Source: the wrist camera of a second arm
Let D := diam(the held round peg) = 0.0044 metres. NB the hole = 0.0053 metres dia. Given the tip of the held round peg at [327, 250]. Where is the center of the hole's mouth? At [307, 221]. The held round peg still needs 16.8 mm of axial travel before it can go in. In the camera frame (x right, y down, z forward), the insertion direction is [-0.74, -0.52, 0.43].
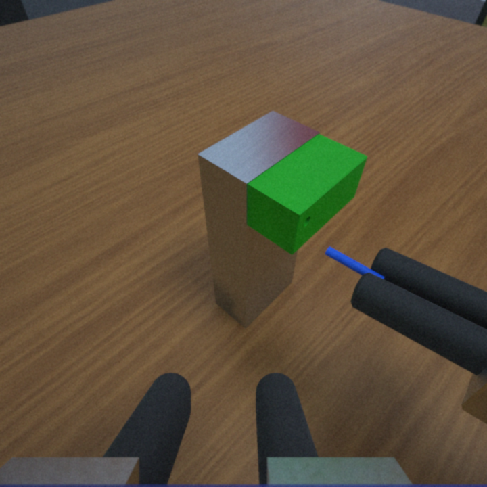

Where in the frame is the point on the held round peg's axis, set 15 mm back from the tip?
[355, 266]
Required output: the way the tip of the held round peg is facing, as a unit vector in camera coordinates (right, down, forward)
[-0.78, -0.48, 0.40]
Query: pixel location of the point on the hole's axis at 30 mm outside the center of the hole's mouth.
[359, 253]
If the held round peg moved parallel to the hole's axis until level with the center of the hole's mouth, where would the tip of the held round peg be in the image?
[299, 233]
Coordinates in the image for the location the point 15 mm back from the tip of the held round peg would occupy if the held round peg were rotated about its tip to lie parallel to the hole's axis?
[354, 267]
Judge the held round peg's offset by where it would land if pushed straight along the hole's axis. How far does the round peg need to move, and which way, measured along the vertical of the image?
6.8 mm toward the top
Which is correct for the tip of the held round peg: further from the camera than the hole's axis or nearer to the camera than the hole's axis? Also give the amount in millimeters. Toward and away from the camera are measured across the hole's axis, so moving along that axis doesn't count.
0.1 mm nearer
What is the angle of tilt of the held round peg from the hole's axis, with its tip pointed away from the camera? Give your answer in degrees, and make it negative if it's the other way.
-3
